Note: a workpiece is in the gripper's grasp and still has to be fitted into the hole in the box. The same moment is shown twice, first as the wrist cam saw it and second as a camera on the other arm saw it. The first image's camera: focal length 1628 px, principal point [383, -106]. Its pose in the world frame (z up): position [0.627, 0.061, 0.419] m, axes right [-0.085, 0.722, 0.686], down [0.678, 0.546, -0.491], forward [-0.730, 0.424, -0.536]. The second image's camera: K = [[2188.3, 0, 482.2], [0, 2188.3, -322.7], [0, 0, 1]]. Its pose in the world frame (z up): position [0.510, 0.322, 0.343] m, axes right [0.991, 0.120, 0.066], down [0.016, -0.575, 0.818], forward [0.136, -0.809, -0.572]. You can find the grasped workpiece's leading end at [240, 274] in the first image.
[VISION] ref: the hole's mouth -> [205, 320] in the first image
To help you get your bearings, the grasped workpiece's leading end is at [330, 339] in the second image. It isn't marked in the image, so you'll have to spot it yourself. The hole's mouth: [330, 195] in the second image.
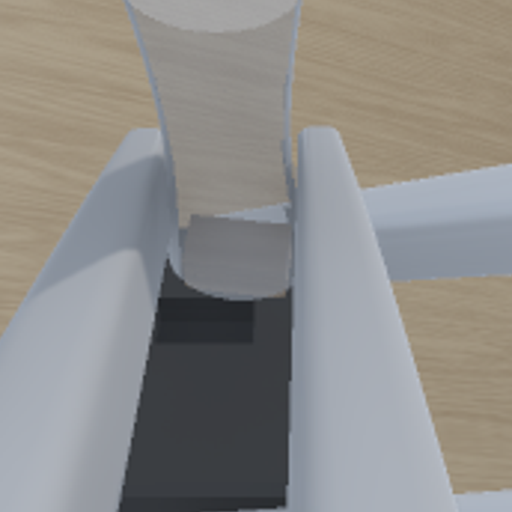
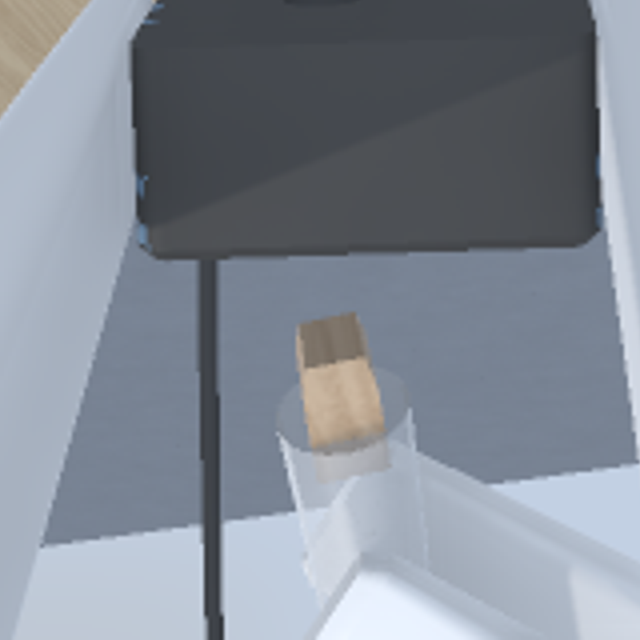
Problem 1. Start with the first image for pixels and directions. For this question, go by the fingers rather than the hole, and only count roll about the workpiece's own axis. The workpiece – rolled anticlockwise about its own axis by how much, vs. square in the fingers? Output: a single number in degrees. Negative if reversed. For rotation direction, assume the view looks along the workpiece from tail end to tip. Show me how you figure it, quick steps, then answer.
Across its tip, its midline runs from [201, 270] to [279, 278]
Square in the fingers, that would run from [200, 275] to [279, 274]
So it's rolled about 7° clockwise
Final answer: -7

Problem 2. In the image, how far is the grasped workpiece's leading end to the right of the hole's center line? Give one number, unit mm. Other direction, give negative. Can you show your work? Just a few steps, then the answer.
Tip at [240, 274], hole at [205, 320]
Gap along the axis ≈ 10.3 mm
Pushed straight in, it lands at [239, 319]
Its miss has a component of 33.7 px to the right
Scale that way ≈ 8.46 px/mm
Offset = 33.7 / 8.46 = 4.0 mm
Final answer: 4.0

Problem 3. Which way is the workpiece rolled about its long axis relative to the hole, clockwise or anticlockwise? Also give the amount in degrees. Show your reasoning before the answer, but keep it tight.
Across its tip, its midline runs from [201, 270] to [279, 278]
Matched to the hole, that would run from [200, 275] to [279, 274]
So it's rolled about 7° clockwise
Final answer: Clockwise, 7°

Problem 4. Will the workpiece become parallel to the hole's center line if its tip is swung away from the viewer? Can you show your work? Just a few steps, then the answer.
If it were straight, the workpiece would be seen about 30° from end-on
It's seen about 23° from end-on
Its tail end leans 30 - 23 = 7° toward the viewer, so its tip points away from the viewer
Final answer: No

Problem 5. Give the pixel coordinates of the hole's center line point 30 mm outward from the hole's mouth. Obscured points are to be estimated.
[204, 178]

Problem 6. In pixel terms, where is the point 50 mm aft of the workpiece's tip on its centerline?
[218, 51]

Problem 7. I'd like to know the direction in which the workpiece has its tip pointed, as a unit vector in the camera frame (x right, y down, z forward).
[-0.03, 0.59, 0.81]

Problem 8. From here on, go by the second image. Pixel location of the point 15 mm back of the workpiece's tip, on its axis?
[362, 519]

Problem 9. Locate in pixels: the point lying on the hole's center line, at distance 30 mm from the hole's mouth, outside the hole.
[344, 559]

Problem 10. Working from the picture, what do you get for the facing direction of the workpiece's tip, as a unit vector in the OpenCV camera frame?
[-0.16, -0.98, -0.12]

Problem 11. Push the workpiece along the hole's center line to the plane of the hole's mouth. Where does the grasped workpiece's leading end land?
[325, 211]
